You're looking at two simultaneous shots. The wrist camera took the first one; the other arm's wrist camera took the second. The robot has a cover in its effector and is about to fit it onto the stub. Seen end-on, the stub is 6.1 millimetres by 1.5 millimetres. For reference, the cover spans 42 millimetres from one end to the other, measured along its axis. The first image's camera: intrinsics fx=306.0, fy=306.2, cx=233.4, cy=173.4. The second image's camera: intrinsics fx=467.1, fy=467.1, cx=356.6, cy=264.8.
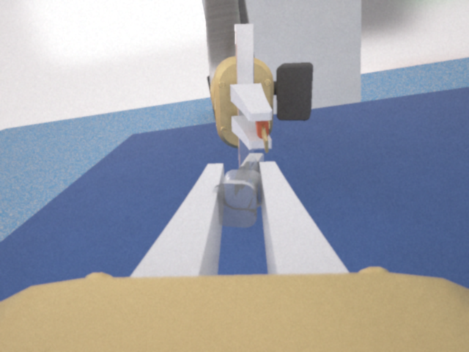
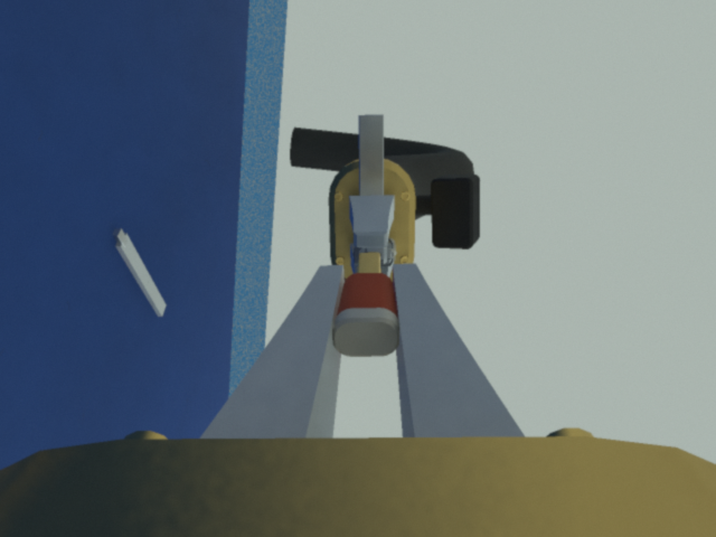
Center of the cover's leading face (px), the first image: [256, 165]
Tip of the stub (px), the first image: [266, 146]
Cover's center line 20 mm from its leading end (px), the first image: [248, 181]
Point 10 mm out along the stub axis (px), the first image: [268, 154]
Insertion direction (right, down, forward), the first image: [0.03, -0.39, 0.92]
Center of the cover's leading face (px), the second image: [368, 256]
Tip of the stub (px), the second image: [369, 254]
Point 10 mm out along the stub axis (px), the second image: [370, 247]
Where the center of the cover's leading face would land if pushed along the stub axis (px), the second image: [367, 273]
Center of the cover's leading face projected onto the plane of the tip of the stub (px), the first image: [254, 148]
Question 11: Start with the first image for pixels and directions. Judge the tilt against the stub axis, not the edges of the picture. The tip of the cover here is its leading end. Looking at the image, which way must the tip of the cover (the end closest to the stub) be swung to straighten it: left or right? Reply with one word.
left
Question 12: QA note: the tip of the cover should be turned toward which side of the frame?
Left
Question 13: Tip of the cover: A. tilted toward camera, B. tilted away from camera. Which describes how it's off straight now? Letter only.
B
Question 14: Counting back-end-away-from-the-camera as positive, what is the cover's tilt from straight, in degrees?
-8 degrees
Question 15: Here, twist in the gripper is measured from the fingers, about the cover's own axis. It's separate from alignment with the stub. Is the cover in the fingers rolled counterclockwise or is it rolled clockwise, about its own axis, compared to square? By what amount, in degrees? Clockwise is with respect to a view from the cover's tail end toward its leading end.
1° clockwise
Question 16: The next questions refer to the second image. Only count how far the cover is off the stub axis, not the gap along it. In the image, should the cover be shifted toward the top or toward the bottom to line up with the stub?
Toward the top
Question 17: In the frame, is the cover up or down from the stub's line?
It's down from the line in the frame.
